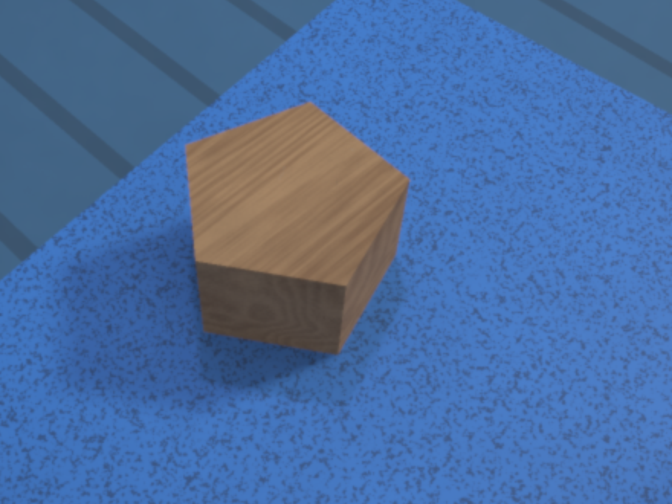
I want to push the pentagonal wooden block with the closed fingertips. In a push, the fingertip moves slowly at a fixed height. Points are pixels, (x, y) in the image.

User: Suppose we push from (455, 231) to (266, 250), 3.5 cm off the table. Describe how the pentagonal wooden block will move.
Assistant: It slides, and turns clockwise by about 35° (seen from above).
